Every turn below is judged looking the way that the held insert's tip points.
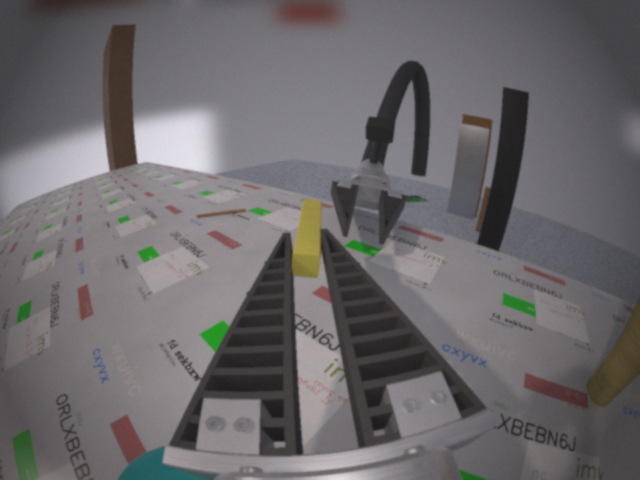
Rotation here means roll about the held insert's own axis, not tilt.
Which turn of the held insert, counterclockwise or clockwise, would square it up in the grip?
Counterclockwise
